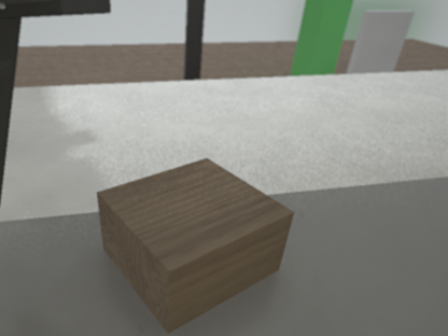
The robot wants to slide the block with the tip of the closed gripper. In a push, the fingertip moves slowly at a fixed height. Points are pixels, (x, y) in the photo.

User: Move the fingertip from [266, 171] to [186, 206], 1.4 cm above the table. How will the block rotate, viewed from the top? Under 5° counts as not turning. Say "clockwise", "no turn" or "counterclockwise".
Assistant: counterclockwise

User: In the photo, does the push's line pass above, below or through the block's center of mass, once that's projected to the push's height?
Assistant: Above it

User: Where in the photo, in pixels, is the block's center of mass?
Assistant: [190, 232]

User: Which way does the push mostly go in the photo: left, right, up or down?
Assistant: left
